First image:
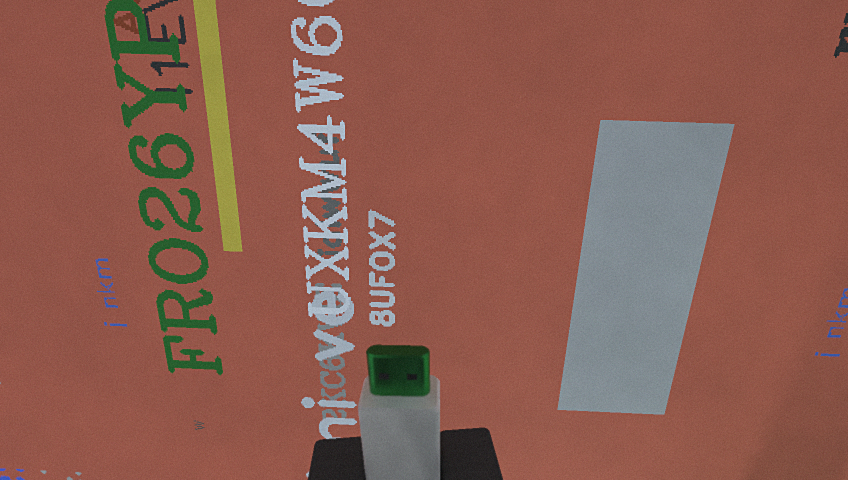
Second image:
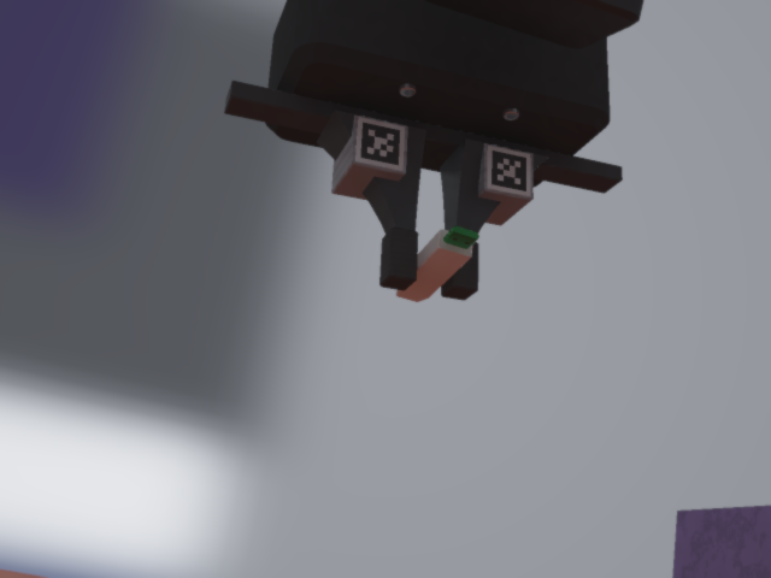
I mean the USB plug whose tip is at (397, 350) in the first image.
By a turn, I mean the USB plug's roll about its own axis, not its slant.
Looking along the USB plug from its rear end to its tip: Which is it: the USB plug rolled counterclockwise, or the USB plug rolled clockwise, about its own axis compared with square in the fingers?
Counterclockwise
